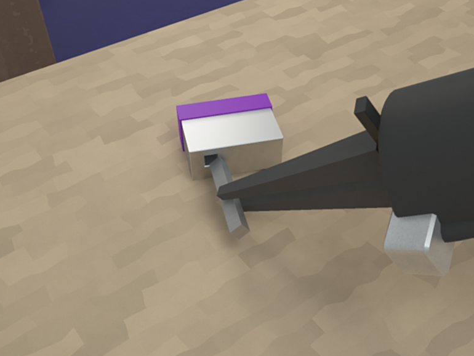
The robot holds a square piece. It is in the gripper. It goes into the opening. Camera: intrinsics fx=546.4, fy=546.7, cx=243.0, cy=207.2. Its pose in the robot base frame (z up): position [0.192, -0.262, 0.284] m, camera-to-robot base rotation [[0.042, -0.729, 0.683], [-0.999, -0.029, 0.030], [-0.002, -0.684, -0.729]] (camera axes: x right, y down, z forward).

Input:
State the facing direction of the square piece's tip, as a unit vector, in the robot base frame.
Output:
[0.96, 0.27, -0.08]

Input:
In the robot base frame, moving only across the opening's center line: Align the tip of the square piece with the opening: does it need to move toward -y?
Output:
No

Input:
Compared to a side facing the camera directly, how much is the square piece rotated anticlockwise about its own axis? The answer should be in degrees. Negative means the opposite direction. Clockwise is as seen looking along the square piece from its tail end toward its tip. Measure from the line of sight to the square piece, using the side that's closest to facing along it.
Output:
25

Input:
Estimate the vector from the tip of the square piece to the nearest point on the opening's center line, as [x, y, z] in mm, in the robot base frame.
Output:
[-1.2, 4.3, 2.8]

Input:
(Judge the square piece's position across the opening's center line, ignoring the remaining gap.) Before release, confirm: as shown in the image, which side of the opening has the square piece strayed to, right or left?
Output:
Right

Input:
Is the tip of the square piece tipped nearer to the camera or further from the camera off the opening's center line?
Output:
Further

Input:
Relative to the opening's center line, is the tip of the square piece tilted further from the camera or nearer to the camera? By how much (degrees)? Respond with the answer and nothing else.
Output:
4 deg further

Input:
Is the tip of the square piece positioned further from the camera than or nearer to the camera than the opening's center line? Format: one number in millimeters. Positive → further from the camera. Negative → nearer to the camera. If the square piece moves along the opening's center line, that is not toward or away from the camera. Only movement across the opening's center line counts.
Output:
3.5

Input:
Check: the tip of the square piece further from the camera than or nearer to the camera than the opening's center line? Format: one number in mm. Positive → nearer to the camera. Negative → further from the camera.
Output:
-3.5
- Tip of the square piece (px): (218, 163)
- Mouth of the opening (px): (211, 160)
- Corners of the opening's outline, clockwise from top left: (204, 156), (217, 154), (218, 164), (205, 166)
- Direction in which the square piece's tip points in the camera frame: [-0.23, -0.66, 0.72]
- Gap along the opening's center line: 1.8 mm
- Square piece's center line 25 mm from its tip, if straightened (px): (225, 187)
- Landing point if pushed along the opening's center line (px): (217, 162)
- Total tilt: 4 deg
